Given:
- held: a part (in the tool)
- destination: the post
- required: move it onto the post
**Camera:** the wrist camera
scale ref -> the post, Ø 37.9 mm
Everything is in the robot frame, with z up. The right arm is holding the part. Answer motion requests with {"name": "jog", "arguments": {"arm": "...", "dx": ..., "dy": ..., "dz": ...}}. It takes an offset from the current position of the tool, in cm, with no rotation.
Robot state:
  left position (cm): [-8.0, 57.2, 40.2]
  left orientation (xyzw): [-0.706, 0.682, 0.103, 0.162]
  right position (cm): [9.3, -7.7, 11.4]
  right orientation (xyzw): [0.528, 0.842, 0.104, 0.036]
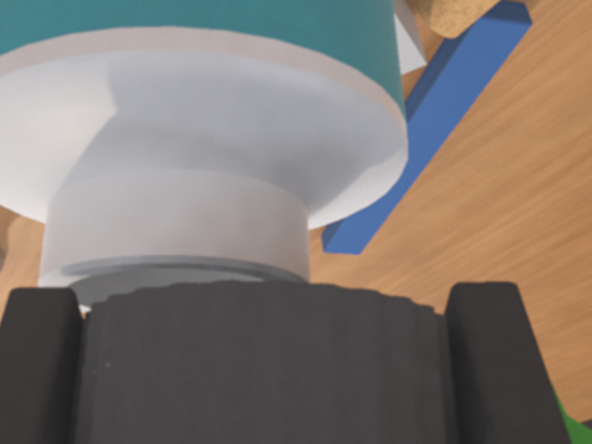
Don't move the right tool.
{"name": "jog", "arguments": {"arm": "right", "dx": 0.0, "dy": 0.0, "dz": 0.0}}
